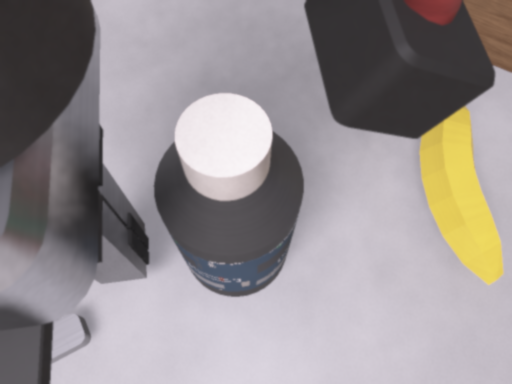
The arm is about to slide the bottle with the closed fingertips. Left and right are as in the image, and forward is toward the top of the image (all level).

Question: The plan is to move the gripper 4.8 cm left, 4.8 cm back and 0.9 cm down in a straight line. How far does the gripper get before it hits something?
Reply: About 2.1 cm
